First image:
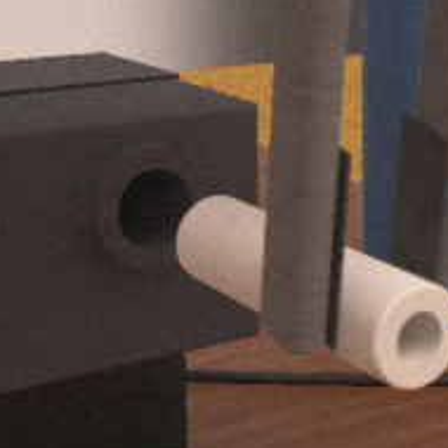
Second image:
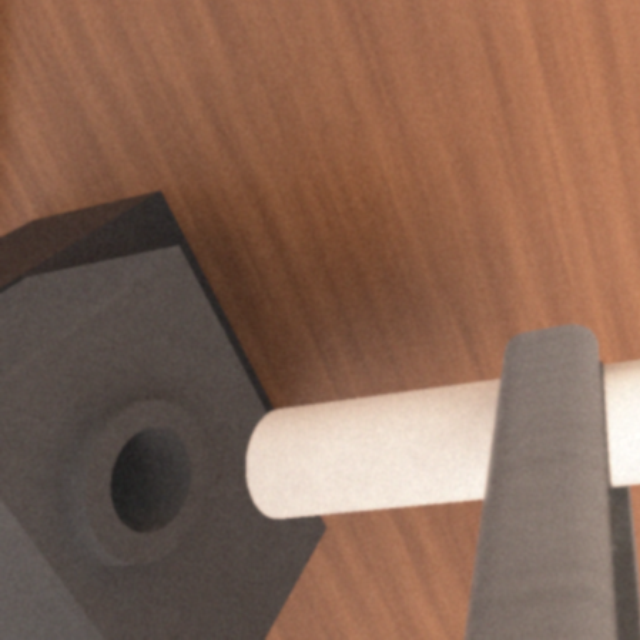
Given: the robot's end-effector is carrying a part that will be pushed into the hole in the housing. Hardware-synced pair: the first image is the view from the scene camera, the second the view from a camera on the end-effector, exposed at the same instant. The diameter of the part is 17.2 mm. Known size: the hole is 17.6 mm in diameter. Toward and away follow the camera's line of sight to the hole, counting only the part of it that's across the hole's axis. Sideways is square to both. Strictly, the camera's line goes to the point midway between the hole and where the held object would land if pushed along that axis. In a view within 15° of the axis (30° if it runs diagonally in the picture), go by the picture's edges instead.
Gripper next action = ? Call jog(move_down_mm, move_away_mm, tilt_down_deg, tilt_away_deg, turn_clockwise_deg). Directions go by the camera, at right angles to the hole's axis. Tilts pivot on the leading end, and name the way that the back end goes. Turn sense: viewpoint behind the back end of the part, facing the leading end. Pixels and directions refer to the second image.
jog(0.1, -0.1, 0, 0, 0)
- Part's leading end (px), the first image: (215, 238)
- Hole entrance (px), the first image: (155, 208)
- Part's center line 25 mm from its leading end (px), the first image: (282, 271)
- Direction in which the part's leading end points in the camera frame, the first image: [-0.56, -0.18, 0.81]
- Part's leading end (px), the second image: (281, 462)
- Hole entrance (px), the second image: (153, 478)
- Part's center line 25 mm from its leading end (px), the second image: (418, 446)
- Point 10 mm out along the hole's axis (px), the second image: (201, 472)
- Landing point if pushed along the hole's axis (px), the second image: (153, 477)
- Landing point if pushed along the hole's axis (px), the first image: (155, 209)
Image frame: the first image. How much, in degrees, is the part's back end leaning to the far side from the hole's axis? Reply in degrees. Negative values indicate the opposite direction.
0
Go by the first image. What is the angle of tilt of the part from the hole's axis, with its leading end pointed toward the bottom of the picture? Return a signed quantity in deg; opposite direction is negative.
0
